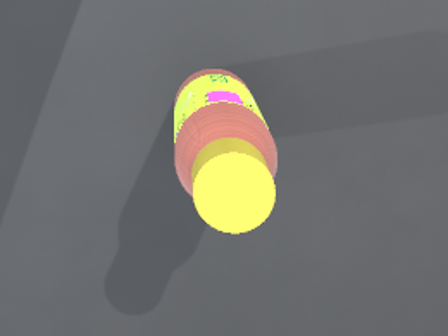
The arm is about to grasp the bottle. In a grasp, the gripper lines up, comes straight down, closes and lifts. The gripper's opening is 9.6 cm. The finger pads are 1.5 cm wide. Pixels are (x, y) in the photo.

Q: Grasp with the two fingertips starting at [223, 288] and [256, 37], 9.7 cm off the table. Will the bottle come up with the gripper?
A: Yes
